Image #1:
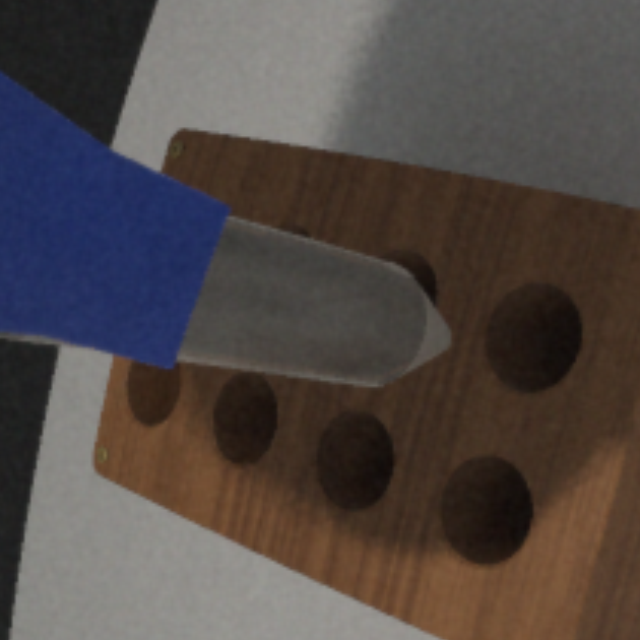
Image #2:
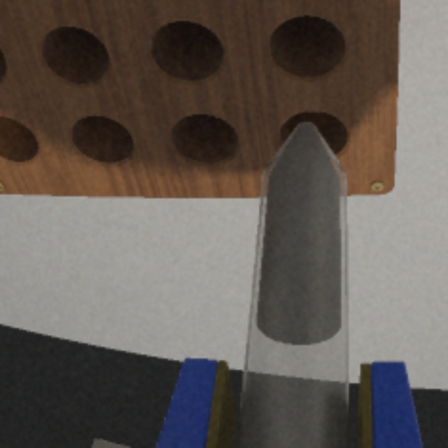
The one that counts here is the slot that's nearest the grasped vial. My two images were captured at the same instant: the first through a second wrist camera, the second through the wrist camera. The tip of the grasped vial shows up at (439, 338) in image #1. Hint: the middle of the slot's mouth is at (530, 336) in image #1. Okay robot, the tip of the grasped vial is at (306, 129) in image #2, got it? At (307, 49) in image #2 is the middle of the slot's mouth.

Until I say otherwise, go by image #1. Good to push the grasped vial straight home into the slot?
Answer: No. Shift the grasped vial 0.39 cm toward the top of the picture. Then guide it straight in.
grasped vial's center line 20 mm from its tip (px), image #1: (361, 321)
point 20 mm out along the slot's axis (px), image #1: (469, 320)
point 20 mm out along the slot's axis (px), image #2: (305, 98)
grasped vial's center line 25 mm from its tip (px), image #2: (303, 208)
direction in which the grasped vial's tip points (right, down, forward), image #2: [0.05, -0.59, 0.80]
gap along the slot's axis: 2.68 cm
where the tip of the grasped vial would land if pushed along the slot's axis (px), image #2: (308, 60)
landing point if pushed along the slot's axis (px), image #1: (524, 357)
